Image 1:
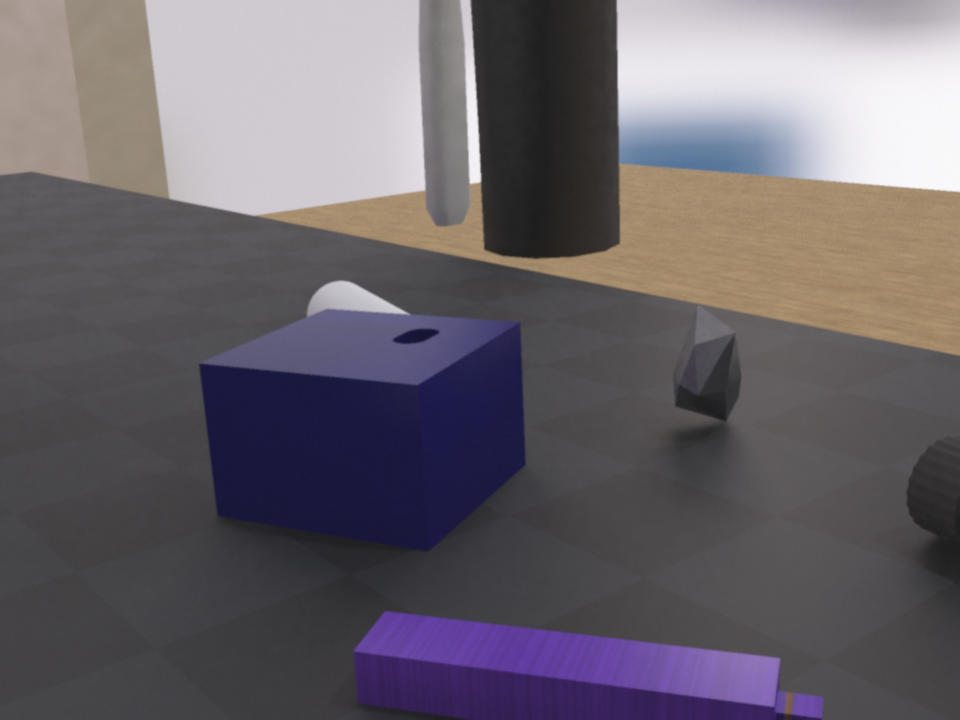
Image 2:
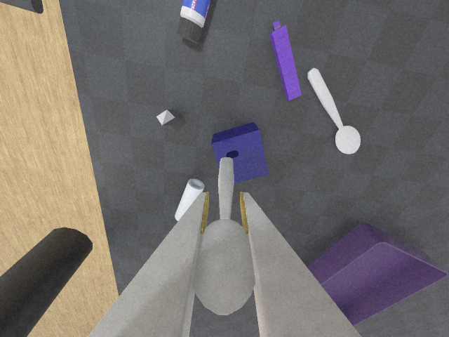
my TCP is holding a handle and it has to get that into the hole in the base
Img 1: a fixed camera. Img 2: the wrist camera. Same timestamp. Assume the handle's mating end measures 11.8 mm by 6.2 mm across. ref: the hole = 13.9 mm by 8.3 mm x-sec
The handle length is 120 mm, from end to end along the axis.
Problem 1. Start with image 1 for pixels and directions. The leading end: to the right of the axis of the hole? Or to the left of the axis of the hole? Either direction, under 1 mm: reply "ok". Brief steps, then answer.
Leading end at (449, 224), hole at (416, 335)
Gap along the axis ≈ 25.5 mm
Pushed straight in, it lands at (455, 333)
Its miss has a component of 39.1 px to the right
Scale that way ≈ 4.31 px/mm
Offset = 39.1 / 4.31 = 9.1 mm
=> Right
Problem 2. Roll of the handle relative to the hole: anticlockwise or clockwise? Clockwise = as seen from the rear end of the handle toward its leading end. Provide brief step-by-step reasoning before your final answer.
Across its leading end, its midline runs from (443, 223) to (455, 224)
Matched to the hole, that would run from (441, 223) to (456, 224)
So it's rolled about 17° clockwise
=> Clockwise
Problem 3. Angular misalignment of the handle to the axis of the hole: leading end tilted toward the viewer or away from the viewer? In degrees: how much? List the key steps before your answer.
If it were straight, the handle would be seen about 81° from end-on
It's seen about 82° from end-on
Its rear end leans 82 - 81 = 1° away from the viewer, so its leading end points toward the viewer
=> Toward, 1 degree
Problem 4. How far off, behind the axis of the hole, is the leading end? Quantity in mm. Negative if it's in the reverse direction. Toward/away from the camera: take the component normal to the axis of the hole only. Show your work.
Image 1: leading end at (449, 224), hole at (416, 335)
Image 2: leading end at (226, 159), hole at (232, 154)
Let g be the gap along the axis, d the offset away from image 1's camera, and s the offset to the right in image 1
s ≈ 9.1 mm
In image 1 it looks 24.7 mm out along the axis: 0.97 g + 0.25 d = 24.7
In image 2 it looks -5.8 mm across the axis (right is positive): -0.79 d - 0.62 s = -5.8
Solving: g = 25.4 mm, d = 0.2 mm
=> +0.2
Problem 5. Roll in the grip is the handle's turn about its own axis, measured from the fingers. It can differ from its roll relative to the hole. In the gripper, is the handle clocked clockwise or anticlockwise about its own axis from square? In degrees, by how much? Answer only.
0 degrees
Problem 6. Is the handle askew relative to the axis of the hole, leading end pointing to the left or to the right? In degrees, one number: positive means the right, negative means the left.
-1
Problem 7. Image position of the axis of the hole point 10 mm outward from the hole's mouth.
(413, 293)
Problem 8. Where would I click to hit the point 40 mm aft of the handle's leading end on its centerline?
(441, 40)
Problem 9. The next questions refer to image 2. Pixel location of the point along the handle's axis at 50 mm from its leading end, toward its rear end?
(225, 189)
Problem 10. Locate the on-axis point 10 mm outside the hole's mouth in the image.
(232, 158)
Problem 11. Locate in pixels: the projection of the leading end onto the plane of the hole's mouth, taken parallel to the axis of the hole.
(226, 149)
